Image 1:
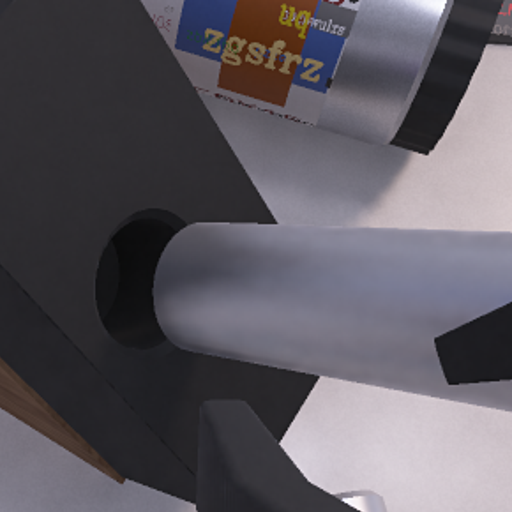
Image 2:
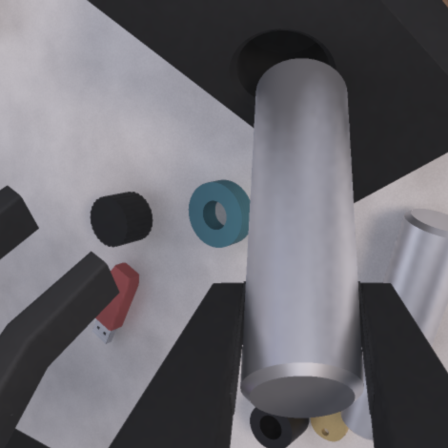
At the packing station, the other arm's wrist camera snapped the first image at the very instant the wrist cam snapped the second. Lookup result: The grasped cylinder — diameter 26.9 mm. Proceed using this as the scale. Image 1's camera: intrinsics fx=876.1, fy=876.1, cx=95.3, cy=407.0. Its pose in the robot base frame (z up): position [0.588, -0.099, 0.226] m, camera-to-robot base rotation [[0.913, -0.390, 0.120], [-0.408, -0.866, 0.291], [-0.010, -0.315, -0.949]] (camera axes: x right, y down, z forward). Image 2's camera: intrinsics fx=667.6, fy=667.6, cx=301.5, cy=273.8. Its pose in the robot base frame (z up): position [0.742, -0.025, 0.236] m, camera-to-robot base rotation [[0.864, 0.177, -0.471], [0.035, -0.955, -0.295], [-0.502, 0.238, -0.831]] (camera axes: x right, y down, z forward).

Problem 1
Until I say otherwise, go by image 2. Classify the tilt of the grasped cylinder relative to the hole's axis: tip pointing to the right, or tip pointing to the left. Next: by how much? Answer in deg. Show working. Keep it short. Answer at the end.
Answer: Tip at (301, 91)
50 mm back along its center line: (301, 225)
If it were straight, that would be at (301, 225)
The difference has a component of 0.0 px to the right
At about 3.92 px/mm, that's 0.0 / 3.92 = 0.0 mm
Its tail end leans asin(0.0 / 50) = 0° that way
Answer: 0 degrees
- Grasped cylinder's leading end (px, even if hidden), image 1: (193, 286)
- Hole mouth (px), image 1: (152, 285)
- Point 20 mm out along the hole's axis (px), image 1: (221, 293)
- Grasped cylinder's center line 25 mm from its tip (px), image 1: (287, 297)
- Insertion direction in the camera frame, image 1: [-0.63, -0.18, 0.76]
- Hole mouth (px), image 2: (282, 74)
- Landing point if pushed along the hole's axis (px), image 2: (301, 75)
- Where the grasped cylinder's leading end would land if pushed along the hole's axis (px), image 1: (171, 284)
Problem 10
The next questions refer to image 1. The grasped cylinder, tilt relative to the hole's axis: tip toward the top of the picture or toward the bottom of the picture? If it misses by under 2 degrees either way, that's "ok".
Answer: ok
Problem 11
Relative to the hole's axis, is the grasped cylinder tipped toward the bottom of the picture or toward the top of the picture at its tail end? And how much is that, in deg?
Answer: 0 degrees
